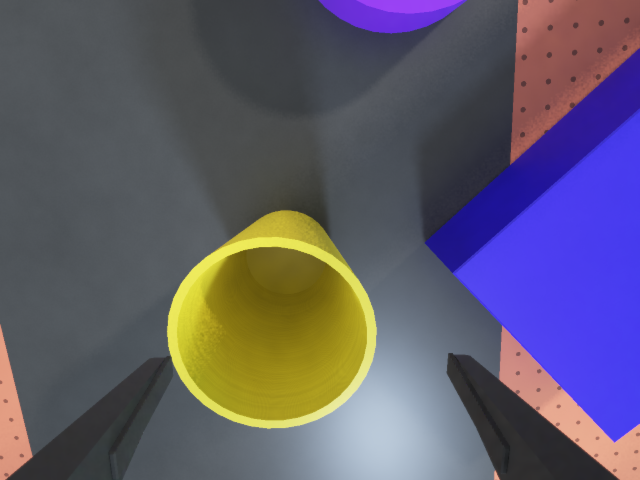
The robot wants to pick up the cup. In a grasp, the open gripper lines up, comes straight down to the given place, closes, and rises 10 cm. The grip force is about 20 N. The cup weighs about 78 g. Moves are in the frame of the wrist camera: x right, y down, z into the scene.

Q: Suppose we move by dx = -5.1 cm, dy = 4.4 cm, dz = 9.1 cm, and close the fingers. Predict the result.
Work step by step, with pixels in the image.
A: Open fingertips: (123, 407) and (279, 405)
Their height above the table: 8.5 cm
Way in: clear.
Between the pads: nothing. They close 0.5 cm to the side of it.
Answer: The fingers miss it, and close on air.

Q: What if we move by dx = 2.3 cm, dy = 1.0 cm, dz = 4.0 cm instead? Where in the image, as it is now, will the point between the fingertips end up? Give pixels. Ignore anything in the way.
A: (378, 360)
